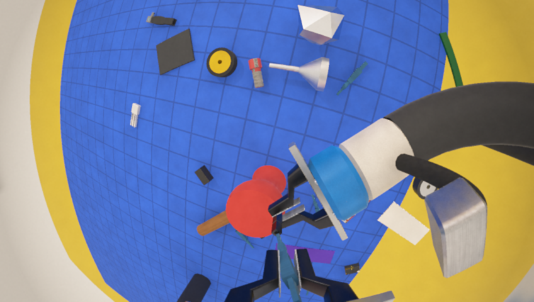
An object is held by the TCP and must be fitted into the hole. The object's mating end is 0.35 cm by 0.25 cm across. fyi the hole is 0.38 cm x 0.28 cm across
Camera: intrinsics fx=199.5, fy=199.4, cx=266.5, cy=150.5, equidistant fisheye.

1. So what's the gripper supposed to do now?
Swing the object's rear end 9° left and 5° to the far side, pivoting on its leading end. Roll it 23° counterclockwise, as seen from its rear end. Shift the object 1 mm left and 1 mm to the near side. Then guide it straight in.
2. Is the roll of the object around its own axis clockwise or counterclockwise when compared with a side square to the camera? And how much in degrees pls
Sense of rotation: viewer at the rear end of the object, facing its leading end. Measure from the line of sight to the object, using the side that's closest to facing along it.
Can't tell exactly from this view: somewhere between 27° clockwise and 36° counterclockwise. I'd look again from closer, or from another side.
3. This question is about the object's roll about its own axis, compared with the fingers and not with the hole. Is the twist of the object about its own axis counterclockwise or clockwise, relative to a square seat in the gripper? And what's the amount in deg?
Hard to tell from this view: probably between 25° clockwise and 38° counterclockwise. I'd look again from closer, or from another side.
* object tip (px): (278, 235)
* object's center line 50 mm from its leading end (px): (289, 275)
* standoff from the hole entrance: 2 mm
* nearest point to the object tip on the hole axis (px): (276, 234)
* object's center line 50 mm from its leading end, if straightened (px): (275, 280)
